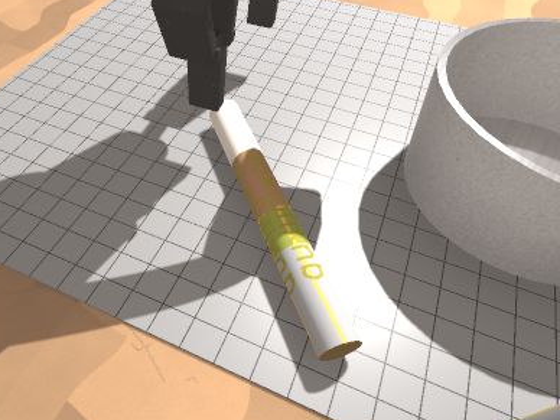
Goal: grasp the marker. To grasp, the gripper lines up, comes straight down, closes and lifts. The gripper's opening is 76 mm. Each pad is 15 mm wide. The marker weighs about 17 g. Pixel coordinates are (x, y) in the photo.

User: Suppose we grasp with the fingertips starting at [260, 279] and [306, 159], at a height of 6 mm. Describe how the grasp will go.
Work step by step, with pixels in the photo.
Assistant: Way in: clear.
The fingers overlap it by 10 mm from their tips.
Width at the pads: 38 mm
Once gripped, the pads press on it head-on.
Weight: about 17 g
Center of mass: [269, 206], 13 mm horizontally from the middle of where it's gripped
The pads can hold that.
Answer: It's held firmly, and lifts cleanly.
